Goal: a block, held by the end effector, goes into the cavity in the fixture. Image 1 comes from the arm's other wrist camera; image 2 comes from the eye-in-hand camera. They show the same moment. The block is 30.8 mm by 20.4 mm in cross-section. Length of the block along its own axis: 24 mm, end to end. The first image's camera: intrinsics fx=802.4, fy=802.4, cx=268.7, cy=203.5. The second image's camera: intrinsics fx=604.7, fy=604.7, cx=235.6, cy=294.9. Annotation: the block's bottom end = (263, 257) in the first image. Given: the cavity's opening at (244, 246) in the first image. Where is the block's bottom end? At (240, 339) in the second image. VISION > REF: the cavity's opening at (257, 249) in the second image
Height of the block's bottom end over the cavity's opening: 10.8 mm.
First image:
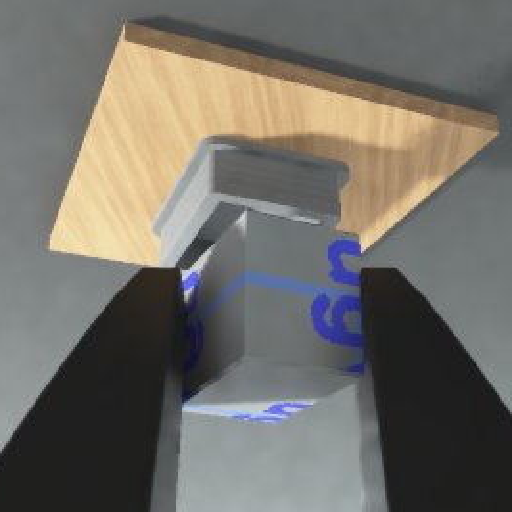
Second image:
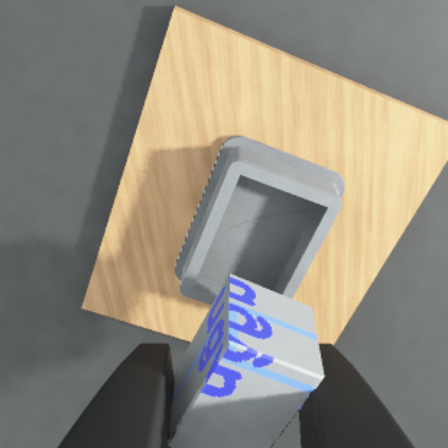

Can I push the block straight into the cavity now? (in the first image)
No. Twist the block 4 deg counterclockwise, as seen from its rear end. Move the block 3.4 mm left and 17.8 mm to the far side. Then push it straight in.
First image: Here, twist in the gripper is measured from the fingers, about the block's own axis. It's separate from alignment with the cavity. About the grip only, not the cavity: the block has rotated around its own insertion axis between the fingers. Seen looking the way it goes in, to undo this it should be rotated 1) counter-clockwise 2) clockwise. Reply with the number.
1
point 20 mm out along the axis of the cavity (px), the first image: (243, 341)
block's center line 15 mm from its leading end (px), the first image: (262, 339)
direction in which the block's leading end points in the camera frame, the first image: [0.00, -0.87, 0.48]
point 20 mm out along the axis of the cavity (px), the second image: (260, 298)
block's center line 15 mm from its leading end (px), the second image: (241, 382)
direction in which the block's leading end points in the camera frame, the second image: [0.00, -0.56, 0.83]
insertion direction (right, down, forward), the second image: [0.00, -0.56, 0.83]
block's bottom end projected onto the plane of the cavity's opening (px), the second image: (240, 312)
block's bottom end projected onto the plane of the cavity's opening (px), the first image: (263, 203)
